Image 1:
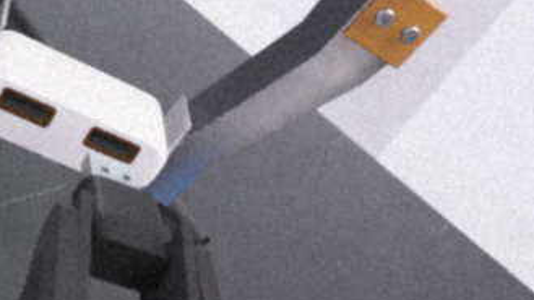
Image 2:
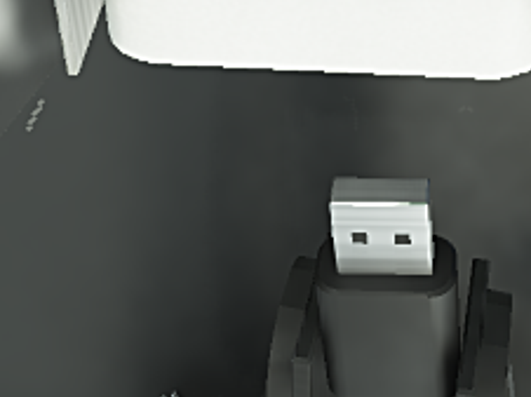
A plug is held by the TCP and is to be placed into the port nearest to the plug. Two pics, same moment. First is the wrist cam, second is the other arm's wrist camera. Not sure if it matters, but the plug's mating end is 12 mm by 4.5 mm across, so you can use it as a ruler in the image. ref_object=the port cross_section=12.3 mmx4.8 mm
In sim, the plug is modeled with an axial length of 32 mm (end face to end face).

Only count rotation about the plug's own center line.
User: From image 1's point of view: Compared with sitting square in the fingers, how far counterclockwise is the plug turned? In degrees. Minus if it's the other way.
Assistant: -6
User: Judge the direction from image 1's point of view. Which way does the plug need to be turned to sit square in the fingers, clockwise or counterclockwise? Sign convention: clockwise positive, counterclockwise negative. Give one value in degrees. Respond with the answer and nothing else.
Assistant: -6
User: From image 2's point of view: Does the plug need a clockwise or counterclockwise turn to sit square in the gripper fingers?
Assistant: clockwise
